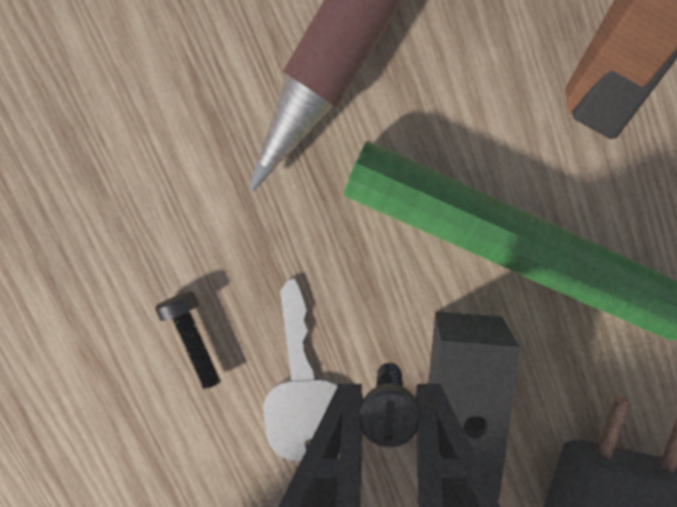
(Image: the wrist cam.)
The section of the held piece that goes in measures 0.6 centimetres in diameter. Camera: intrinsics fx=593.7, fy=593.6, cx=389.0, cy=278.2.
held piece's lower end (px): (389, 373)
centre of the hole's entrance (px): (475, 427)
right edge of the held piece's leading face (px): (401, 372)
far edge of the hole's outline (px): (477, 438)
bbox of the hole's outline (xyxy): [463, 415, 488, 438]
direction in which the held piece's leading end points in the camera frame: [0.00, -0.16, 0.99]
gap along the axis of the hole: 11 mm
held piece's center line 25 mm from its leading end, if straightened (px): (387, 425)
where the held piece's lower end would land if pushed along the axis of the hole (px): (390, 356)
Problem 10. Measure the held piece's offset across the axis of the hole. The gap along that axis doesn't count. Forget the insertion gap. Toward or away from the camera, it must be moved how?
Away from the camera
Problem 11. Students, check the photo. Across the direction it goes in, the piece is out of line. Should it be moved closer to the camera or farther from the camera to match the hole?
Farther
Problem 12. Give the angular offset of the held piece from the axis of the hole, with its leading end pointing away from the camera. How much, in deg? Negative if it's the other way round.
4
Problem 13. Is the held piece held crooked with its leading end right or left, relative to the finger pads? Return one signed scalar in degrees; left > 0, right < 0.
0
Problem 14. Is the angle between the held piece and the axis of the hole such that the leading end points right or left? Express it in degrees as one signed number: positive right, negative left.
-2
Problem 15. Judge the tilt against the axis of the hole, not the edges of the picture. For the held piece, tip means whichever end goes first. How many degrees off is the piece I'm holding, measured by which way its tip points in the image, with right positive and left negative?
-2°
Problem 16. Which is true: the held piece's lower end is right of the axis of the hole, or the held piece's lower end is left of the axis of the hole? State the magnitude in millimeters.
left, 19 mm
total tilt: 4°
